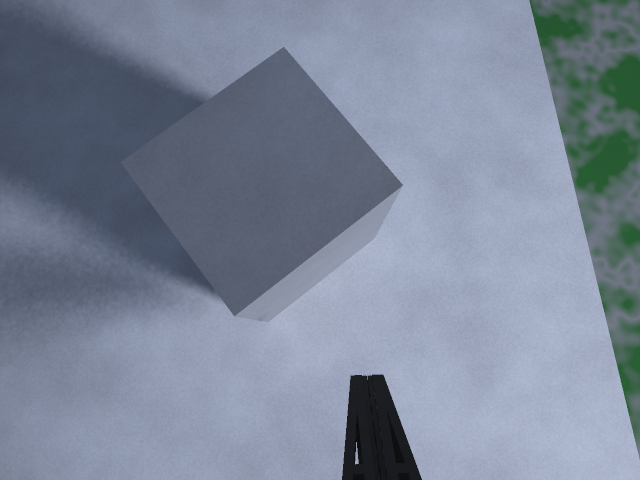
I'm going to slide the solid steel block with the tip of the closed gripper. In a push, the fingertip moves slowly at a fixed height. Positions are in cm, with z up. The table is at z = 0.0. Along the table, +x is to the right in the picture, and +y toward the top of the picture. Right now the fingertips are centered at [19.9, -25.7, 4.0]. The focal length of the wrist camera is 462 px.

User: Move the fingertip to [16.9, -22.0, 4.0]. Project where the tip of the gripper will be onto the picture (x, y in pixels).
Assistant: [263, 255]

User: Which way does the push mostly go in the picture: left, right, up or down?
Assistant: up

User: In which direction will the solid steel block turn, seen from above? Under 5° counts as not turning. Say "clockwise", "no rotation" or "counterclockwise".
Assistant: clockwise

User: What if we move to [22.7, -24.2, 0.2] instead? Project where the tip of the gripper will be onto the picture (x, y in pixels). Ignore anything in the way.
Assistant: [434, 332]
